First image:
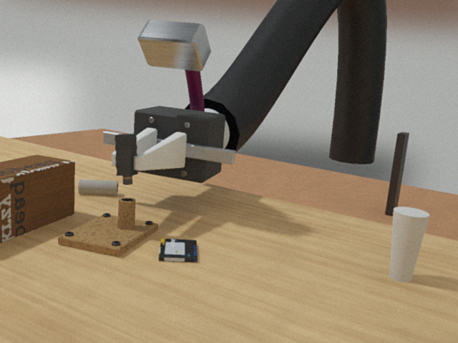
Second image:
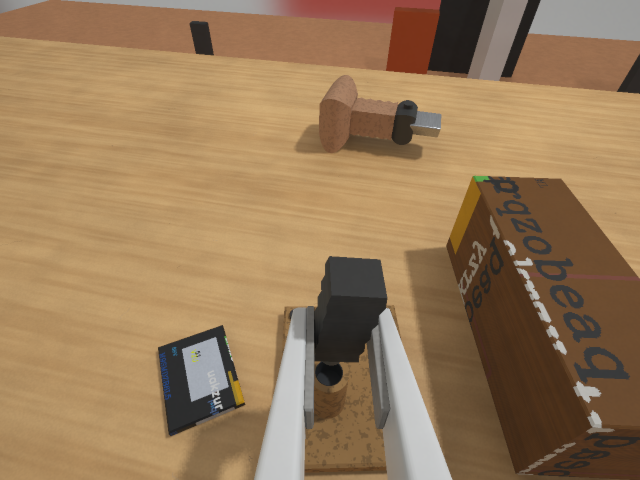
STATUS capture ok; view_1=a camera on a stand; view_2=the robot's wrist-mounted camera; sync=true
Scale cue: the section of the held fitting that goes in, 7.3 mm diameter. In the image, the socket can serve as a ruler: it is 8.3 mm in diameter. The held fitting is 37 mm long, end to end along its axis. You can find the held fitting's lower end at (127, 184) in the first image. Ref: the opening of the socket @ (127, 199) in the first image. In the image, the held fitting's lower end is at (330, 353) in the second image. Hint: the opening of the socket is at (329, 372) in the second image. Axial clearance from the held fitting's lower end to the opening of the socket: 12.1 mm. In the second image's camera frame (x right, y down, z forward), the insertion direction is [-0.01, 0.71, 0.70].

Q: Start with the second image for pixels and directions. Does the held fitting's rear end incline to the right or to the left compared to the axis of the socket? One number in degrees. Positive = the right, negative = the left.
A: 7

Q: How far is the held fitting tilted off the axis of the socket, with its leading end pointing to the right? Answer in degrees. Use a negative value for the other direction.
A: -7

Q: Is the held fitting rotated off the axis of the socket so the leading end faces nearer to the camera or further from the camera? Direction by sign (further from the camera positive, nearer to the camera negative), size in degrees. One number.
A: 2

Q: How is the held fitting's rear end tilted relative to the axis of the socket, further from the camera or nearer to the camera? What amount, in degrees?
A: nearer, 2°

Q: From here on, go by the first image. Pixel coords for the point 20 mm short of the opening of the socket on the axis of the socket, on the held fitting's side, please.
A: (128, 173)

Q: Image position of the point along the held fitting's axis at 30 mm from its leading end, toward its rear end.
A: (126, 144)

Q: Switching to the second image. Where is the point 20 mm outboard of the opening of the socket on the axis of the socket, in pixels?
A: (331, 339)

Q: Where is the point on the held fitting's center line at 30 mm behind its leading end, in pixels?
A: (350, 296)

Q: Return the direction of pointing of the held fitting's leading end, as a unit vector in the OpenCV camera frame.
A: [-0.13, 0.67, 0.73]

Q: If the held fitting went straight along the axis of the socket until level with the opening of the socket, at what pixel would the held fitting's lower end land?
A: (329, 372)

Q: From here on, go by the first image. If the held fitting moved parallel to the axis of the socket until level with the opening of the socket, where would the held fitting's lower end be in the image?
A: (127, 199)
